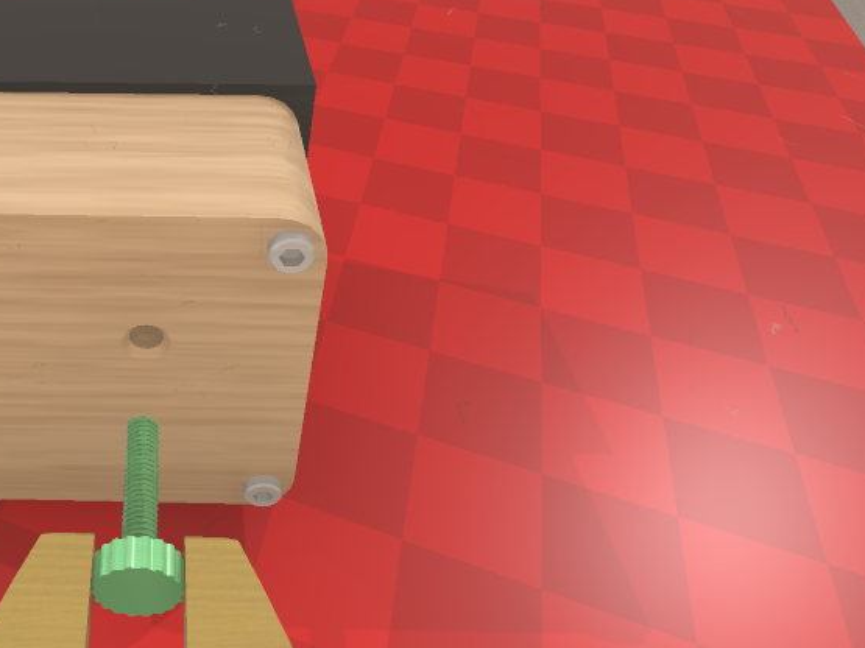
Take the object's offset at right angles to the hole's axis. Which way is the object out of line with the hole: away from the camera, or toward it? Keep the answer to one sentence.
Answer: It is out of line away from the camera.
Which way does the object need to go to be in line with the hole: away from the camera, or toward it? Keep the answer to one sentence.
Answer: It needs to go toward the camera.
